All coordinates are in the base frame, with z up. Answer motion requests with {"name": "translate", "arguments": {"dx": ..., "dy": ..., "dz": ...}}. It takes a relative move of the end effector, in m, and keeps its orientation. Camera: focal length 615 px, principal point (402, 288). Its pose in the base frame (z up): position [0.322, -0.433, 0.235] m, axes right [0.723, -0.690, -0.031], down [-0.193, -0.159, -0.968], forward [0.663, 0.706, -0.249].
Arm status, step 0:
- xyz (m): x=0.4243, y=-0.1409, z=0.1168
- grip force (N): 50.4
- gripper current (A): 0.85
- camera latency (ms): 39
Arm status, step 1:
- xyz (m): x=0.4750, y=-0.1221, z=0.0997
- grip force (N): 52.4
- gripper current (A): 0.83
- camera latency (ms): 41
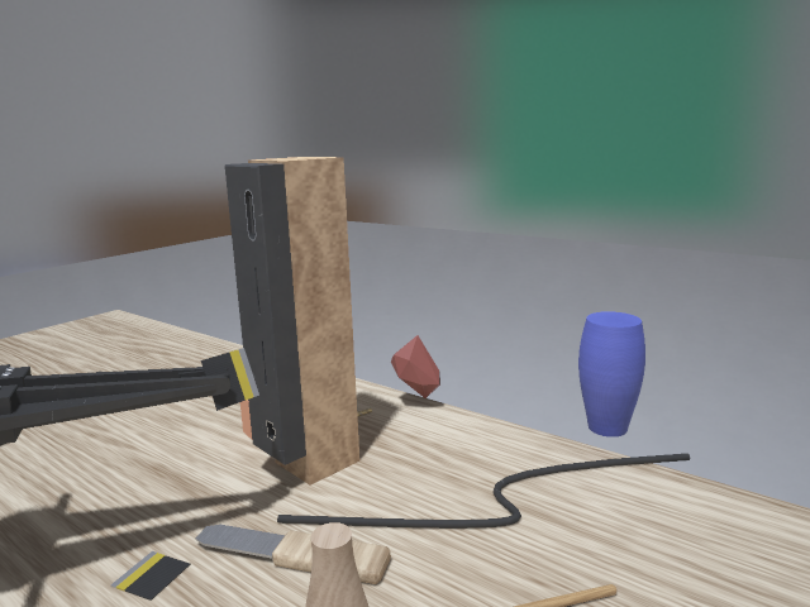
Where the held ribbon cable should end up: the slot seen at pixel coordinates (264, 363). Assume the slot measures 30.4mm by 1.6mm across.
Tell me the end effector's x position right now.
0.4750 m
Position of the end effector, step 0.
x=0.4243, y=-0.1409, z=0.1168
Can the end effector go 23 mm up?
{"name": "translate", "arguments": {"dx": 0.0000, "dy": 0.0000, "dz": 0.0230}}
